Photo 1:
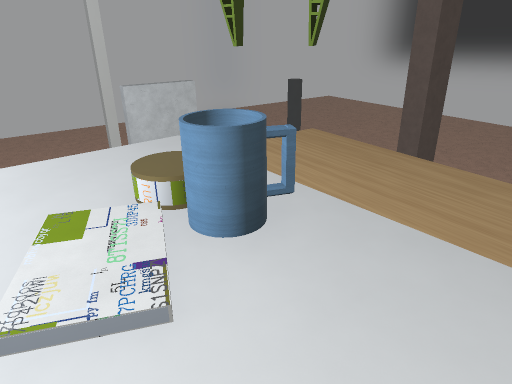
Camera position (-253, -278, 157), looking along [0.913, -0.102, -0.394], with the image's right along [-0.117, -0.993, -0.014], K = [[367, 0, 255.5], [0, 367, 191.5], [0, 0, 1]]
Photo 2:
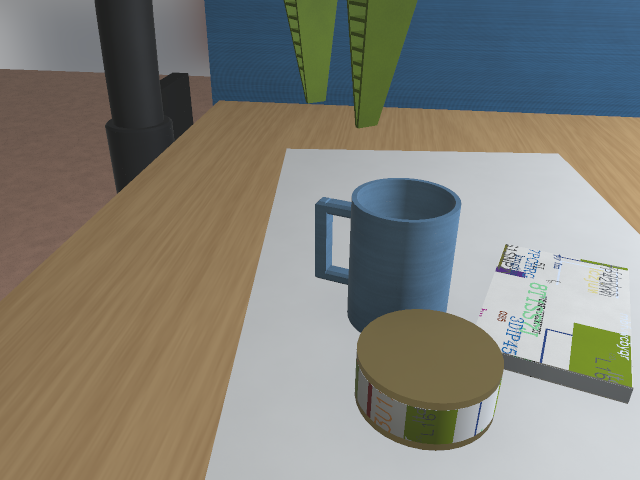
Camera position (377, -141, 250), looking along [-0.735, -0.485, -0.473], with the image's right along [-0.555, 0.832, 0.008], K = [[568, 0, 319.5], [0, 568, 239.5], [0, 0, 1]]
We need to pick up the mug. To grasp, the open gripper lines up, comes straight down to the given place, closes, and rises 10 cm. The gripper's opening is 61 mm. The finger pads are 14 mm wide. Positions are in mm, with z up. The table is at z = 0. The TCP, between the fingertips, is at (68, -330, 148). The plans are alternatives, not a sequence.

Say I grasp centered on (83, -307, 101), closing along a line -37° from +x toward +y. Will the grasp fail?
Yes.

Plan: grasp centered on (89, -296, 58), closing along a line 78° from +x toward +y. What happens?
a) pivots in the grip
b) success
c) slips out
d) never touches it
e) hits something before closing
c

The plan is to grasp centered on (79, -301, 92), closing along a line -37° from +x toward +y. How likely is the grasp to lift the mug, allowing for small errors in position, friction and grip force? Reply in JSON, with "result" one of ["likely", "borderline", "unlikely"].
{"result": "likely"}

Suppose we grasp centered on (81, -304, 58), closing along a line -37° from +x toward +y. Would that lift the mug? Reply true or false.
true

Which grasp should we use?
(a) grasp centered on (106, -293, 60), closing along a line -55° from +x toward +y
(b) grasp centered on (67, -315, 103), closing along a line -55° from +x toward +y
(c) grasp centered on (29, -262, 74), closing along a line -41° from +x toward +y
(c)

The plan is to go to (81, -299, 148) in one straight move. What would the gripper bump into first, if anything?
Nothing

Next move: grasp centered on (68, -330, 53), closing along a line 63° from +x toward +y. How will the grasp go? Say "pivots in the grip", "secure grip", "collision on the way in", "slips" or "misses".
collision on the way in
